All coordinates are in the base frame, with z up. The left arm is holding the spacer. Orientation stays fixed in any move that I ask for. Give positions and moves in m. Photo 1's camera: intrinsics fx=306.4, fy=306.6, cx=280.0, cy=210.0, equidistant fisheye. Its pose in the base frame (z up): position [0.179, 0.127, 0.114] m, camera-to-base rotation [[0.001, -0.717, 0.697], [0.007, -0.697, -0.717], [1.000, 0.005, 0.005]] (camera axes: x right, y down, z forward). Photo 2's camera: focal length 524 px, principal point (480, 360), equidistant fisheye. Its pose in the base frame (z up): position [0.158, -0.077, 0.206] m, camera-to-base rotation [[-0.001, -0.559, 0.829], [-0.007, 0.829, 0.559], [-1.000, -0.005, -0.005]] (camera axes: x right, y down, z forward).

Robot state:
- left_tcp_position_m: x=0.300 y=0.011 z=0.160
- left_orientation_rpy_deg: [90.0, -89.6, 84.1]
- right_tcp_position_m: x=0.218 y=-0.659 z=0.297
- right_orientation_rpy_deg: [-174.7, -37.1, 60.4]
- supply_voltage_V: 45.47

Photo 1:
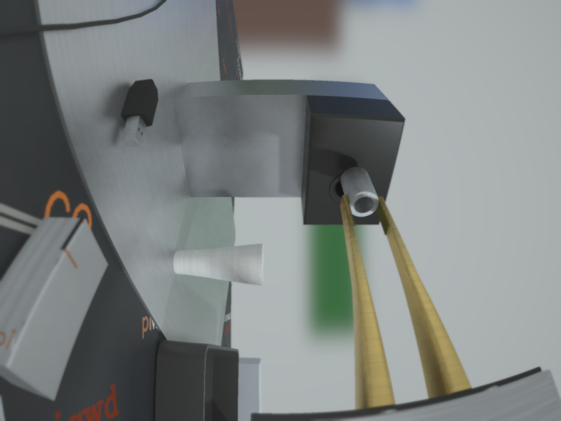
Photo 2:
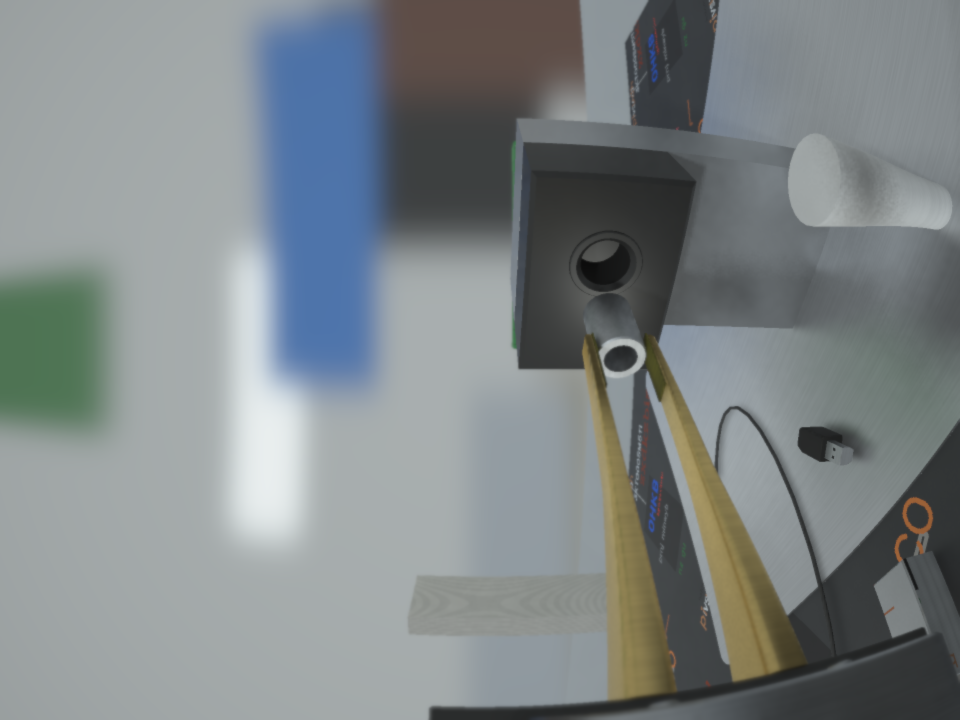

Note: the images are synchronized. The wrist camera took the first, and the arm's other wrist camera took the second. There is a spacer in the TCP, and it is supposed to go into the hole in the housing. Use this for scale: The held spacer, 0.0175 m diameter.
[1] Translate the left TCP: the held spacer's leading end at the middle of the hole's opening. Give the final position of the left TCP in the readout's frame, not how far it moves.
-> x=0.307 y=-0.004 z=0.160
